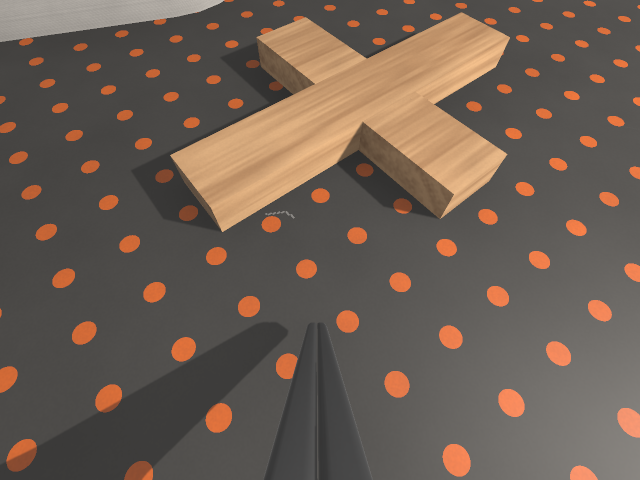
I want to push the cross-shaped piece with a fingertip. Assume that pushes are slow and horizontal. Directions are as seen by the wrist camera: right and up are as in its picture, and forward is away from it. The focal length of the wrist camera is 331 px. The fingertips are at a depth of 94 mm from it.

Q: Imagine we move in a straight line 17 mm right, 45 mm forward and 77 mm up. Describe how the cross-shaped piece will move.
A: It slides along with almost no turn.

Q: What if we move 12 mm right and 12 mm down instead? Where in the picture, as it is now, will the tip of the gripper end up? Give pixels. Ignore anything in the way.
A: (359, 370)

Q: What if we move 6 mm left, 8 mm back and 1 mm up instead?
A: (293, 330)
